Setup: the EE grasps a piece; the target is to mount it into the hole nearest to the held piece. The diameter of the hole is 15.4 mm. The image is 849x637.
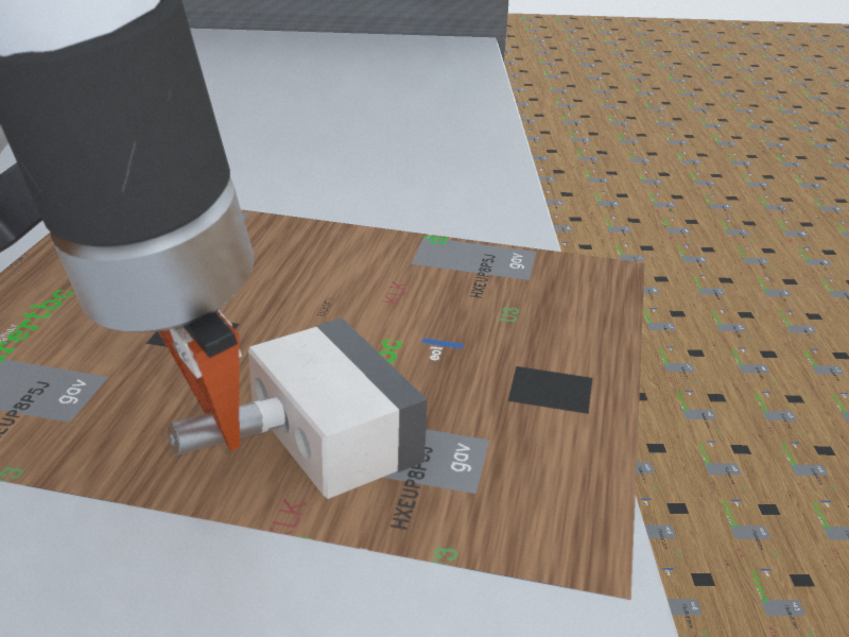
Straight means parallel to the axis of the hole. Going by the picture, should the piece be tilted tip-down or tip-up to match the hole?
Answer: tip-up
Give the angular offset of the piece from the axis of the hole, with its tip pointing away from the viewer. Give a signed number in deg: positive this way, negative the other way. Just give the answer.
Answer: 5
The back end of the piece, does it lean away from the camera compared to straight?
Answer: No
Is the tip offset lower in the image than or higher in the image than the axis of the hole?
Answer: Higher
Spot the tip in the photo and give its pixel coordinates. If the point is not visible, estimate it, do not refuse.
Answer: (278, 412)
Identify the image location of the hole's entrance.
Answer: (281, 417)
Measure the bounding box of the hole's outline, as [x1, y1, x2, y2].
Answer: [274, 401, 289, 433]
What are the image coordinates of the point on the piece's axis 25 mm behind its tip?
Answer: (227, 425)
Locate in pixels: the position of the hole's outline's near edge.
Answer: (286, 415)
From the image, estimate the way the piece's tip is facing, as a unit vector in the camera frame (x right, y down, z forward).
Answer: [0.81, -0.18, 0.55]
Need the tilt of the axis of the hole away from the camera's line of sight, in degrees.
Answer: 71
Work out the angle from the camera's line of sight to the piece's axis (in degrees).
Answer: 66
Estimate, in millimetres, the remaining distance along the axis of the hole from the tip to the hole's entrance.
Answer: 1.4 mm
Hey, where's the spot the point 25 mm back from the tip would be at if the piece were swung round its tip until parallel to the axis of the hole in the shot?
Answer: (227, 429)
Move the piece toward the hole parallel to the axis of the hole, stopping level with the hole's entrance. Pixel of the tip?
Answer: (281, 411)
